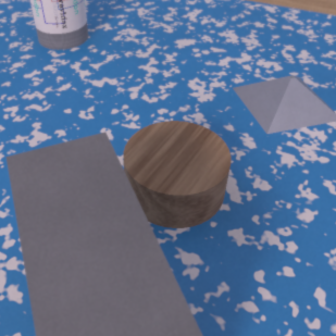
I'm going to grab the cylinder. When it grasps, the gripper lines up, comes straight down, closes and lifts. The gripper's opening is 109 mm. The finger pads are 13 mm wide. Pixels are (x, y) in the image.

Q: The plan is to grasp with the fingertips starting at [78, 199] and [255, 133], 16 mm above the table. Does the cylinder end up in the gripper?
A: Yes
